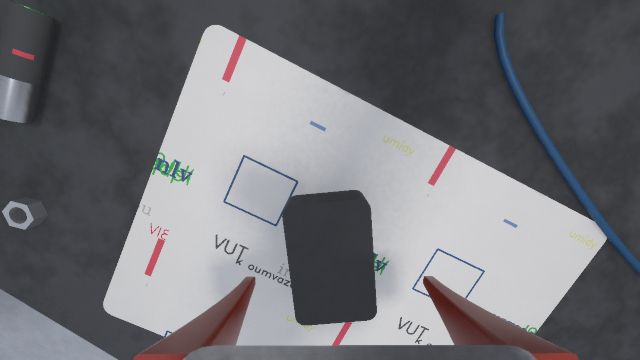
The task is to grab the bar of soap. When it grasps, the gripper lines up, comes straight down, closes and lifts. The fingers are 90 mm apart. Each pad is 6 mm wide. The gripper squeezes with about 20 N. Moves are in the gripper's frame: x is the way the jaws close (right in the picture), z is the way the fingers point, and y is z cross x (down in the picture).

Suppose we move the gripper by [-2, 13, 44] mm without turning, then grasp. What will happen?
It's held firmly, and lifts cleanly.

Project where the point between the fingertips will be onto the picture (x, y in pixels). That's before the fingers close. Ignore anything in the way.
[331, 261]

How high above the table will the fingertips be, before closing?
17 mm

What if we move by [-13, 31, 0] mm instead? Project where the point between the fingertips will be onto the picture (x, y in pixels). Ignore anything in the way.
[315, 329]

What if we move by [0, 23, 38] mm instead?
[334, 278]

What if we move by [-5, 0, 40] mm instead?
[328, 246]

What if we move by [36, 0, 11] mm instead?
[400, 268]

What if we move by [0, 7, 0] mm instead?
[339, 292]

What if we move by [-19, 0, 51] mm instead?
[308, 239]
